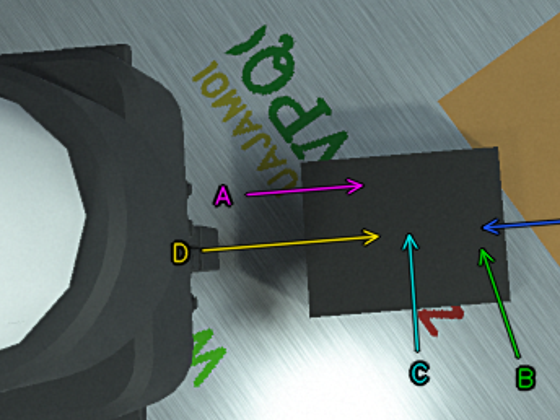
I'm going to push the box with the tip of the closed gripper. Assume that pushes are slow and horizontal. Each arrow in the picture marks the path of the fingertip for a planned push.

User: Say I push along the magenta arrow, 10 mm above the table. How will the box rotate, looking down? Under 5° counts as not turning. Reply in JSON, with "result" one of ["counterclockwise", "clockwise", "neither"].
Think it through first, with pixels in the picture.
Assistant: The push goes from (247, 194) to (361, 185).
In the picture, it goes mostly right.
The center of mass is at (407, 233).
The push's line passes above the center of mass.
Pushing right, above the center of mass, turns it clockwise.
Answer: {"result": "clockwise"}
